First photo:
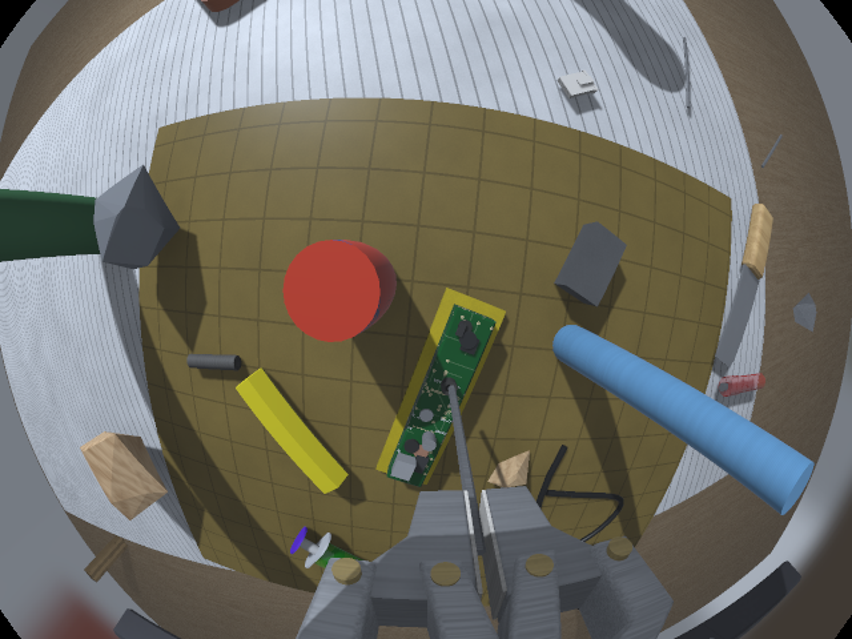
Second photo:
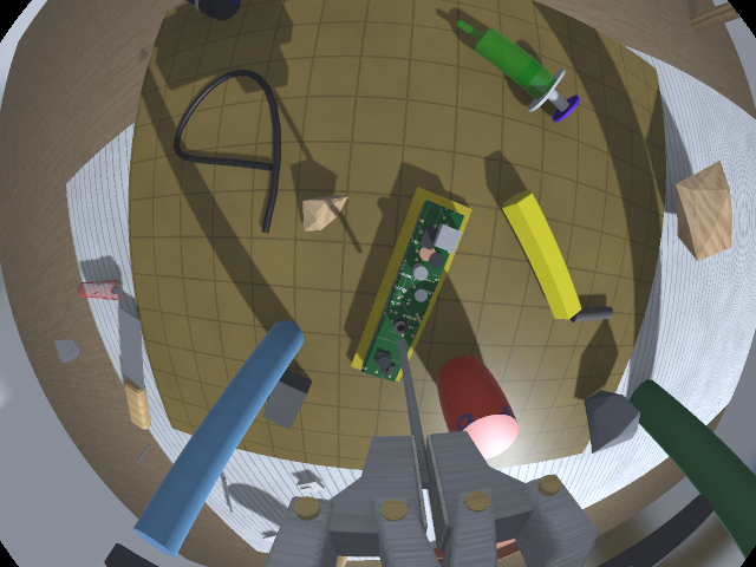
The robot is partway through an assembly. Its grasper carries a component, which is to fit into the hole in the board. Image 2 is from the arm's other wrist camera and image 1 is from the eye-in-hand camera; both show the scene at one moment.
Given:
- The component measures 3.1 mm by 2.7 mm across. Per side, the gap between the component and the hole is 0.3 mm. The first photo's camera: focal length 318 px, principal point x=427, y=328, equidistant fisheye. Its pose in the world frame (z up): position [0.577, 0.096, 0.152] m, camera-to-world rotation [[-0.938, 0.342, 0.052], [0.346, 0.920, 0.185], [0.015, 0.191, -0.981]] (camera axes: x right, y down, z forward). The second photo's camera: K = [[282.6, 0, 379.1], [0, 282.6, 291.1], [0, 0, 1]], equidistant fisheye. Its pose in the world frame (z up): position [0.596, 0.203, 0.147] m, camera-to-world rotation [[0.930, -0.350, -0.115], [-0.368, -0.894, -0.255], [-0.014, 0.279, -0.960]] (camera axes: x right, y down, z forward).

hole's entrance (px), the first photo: x=449, y=388
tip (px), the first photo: x=451, y=388
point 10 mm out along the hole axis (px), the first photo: x=451, y=397
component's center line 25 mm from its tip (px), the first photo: x=456, y=418
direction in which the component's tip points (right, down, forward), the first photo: [0.00, -0.24, 0.97]
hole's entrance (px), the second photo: x=400, y=328
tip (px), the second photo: x=400, y=341
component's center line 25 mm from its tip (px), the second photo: x=405, y=366
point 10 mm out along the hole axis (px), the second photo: x=402, y=336
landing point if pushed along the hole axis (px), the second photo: x=400, y=333
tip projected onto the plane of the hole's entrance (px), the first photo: x=450, y=381

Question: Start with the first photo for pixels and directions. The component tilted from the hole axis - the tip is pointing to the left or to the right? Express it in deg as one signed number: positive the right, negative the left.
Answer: +1

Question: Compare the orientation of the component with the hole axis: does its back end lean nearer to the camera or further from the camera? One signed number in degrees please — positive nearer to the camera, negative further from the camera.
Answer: -2

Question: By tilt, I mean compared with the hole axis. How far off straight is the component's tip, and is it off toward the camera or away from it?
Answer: 2°, toward the camera

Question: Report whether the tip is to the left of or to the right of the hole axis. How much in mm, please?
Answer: 1.0 mm right

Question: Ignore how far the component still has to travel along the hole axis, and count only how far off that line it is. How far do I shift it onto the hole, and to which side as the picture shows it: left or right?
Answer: 1.0 mm to the left

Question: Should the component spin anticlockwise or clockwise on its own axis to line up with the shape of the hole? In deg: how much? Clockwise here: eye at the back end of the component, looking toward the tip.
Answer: Can't tell exactly from this view: somewhere between 63 degrees clockwise and 15 degrees clockwise. A closer look or another angle would help.

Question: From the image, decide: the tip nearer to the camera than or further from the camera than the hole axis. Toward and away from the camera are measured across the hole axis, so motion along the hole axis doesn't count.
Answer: nearer

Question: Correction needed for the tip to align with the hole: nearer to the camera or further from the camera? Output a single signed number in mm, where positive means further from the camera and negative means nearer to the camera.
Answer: +3.0

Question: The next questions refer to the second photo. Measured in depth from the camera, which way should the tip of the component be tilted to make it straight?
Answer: Toward the camera

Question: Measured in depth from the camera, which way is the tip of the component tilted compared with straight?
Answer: Away from the camera
